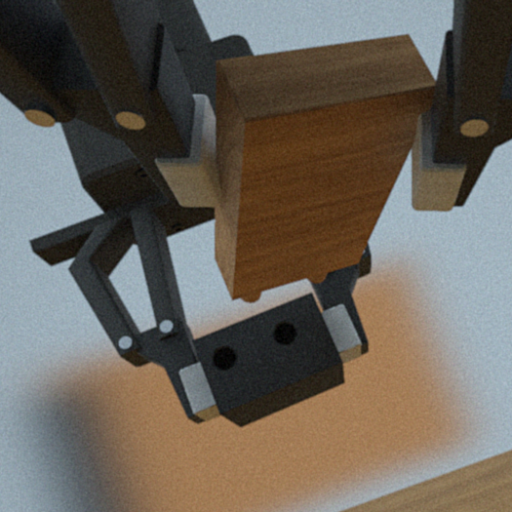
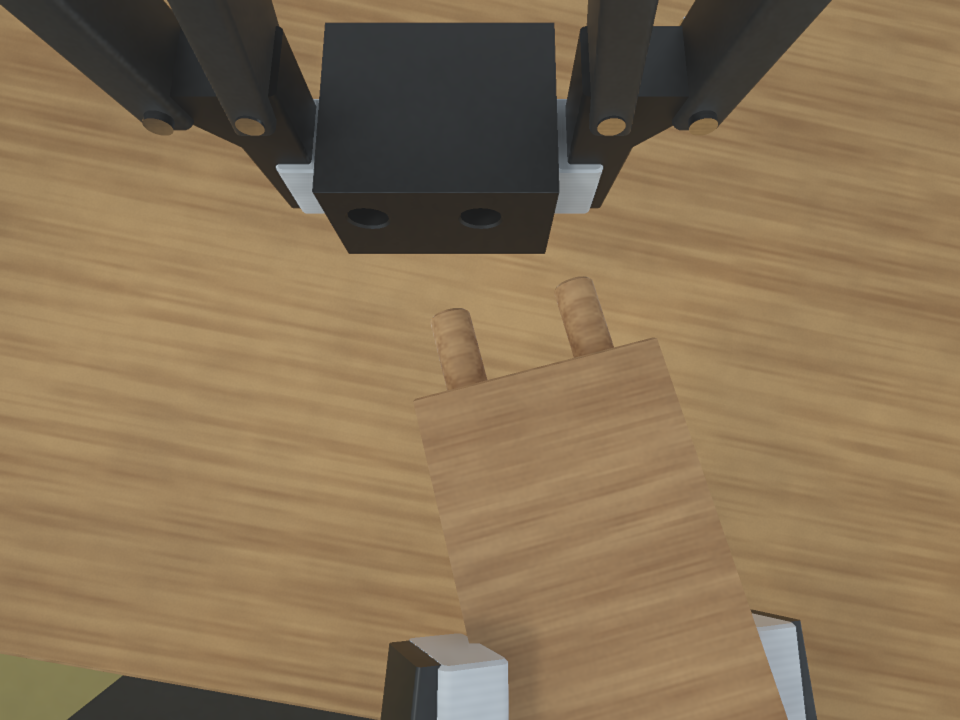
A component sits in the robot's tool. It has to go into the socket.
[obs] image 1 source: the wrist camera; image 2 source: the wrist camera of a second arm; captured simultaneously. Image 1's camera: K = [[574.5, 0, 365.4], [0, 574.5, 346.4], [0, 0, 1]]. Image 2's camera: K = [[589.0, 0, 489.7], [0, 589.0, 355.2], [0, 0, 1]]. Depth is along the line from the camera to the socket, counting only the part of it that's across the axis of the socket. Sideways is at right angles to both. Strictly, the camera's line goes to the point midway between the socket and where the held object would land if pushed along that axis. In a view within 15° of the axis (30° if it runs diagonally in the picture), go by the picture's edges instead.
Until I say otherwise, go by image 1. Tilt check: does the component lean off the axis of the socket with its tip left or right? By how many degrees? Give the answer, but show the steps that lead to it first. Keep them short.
Tip at (283, 283)
50 mm back along its center line: (306, 186)
If it were straight, that would be at (256, 205)
The difference has a component of 54.0 px right
At about 4.27 px/mm, that's 54.0 / 4.27 = 12.6 mm
Its tail end leans asin(12.6 / 50) = 15° that way, so its tip points left
Final answer: 15° left
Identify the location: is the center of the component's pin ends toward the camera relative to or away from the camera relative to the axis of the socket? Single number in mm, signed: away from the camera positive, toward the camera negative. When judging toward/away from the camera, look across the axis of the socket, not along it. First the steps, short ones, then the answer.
Image 1: tip at (283, 283), socket at (254, 345)
Image 2: tip at (511, 298), socket at (424, 218)
Let g be the gap along the axis, d the offset away from image 1's camera, and s the offset to the right in image 1
s ≈ 16.8 mm
In image 1 it looks 11.7 mm out along the axis: 0.31 g + 0.94 d - 0.13 s = 11.7
In image 2 it looks 12.7 mm out along the axis: 0.9 g - 0.43 d - 0.07 s = 12.7
Solving: g = 19.4 mm, d = 8.4 mm
Final answer: +8.4
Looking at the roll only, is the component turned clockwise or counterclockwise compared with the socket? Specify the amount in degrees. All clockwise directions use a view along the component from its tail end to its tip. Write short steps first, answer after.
Across its tip, its midline runs from (239, 296) to (324, 271)
Matched to the socket, that would run from (239, 296) to (324, 272)
So it's rolled about 1° counterclockwise
Final answer: 1° counterclockwise
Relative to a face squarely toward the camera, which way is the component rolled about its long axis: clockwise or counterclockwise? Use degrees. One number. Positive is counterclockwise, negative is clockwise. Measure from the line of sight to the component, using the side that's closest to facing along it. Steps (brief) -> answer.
Across its tip, its midline runs from (239, 296) to (324, 271)
Square to the camera, that would run from (237, 272) to (327, 295)
So it's rolled about 34° counterclockwise
Final answer: +34
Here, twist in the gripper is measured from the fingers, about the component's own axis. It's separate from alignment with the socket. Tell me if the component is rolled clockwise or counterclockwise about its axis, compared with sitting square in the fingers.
Counterclockwise
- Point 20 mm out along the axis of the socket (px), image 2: (421, 316)
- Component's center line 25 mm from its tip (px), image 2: (551, 439)
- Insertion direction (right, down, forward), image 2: [0.00, -0.97, 0.23]
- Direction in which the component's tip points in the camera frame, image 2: [-0.25, -0.94, 0.24]
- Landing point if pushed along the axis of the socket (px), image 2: (510, 196)
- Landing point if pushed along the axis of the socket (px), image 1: (289, 304)
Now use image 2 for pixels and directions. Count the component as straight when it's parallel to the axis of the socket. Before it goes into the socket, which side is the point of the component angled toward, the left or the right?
It's angled toward the left.
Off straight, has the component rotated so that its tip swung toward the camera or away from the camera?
Away from the camera
